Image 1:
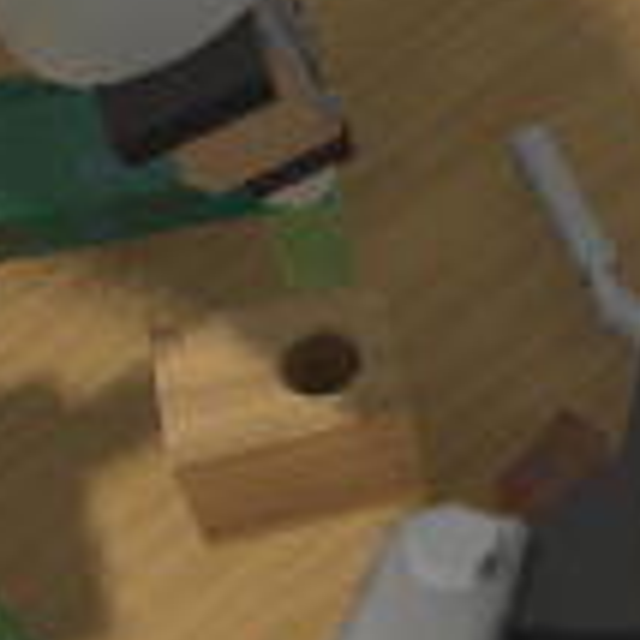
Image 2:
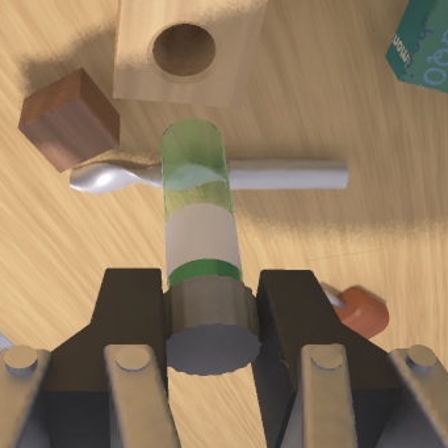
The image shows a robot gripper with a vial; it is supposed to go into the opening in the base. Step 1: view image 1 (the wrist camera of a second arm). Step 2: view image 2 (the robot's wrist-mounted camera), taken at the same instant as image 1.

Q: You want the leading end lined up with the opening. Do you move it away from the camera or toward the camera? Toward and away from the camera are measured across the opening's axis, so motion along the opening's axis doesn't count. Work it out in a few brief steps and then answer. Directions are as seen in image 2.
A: Image 2: leading end at (191,140), opening at (184,53)
Image 1: leading end at (319,268), opening at (318,360)
Let g be the gap along the axis, d the offset away from image 2's camera, and s the offset to the right in image 2
s ≈ -1.0 mm
In image 2 it looks 19.5 mm out along the axis: 0.53 g + 0.85 d = 19.5
In image 1 it looks 5.0 mm across the axis (right is positive): 0.98 d - 0.2 s = 5.0
Solving: g = 28.9 mm, d = 4.9 mm
Answer: toward
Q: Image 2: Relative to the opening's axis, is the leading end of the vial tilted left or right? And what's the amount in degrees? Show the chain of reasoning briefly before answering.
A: Leading end at (191,140)
50 mm back along its center line: (208,327)
If it were straight, that would be at (208,327)
The difference has a component of 0.0 px left
At about 5.79 px/mm, that's 0.0 / 5.79 = 0.0 mm
Its back end leans asin(0.0 / 50) = 0° that way
Answer: 0°
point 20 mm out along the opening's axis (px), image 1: (302,303)
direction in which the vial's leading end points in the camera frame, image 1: [0.02, 0.53, 0.84]
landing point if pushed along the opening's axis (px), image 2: (183,69)
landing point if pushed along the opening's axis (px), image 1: (341,353)
